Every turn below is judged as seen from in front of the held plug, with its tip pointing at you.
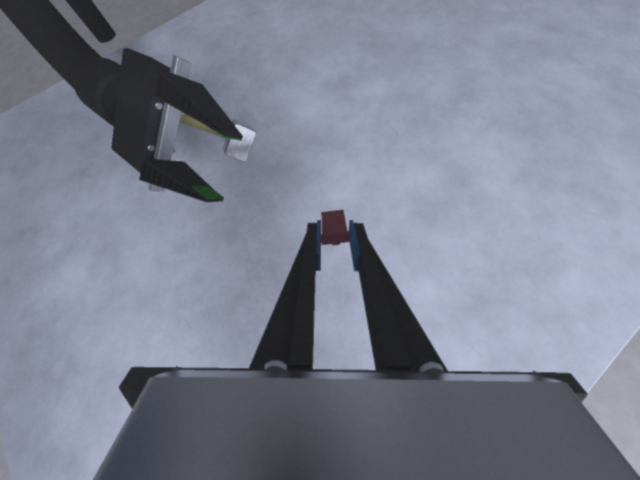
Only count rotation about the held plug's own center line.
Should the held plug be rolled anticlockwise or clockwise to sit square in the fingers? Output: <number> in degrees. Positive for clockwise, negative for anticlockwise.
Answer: -8
